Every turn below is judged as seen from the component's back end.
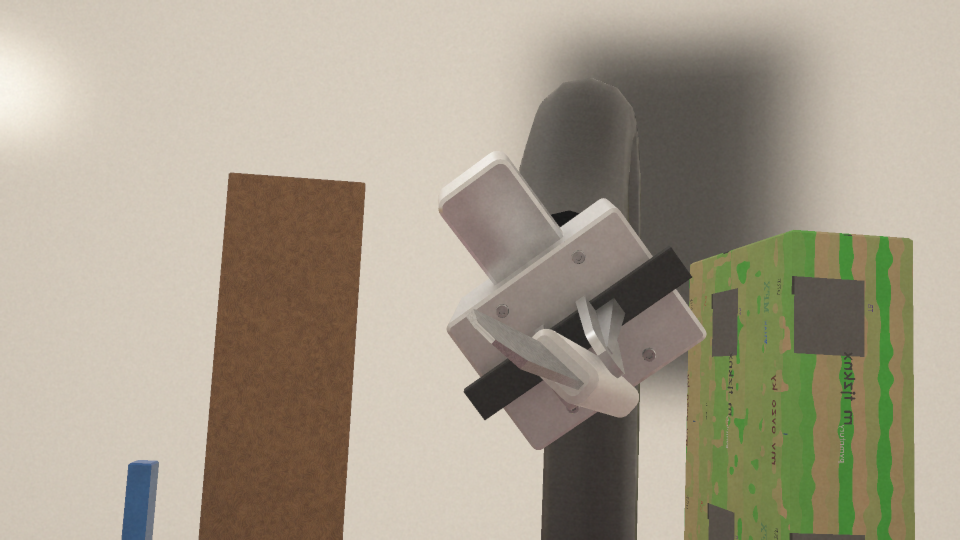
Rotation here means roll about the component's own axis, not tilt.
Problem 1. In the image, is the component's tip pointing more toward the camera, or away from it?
toward

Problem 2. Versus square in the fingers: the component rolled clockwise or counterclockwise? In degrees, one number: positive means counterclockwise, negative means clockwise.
-13.4

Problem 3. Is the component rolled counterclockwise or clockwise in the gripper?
clockwise
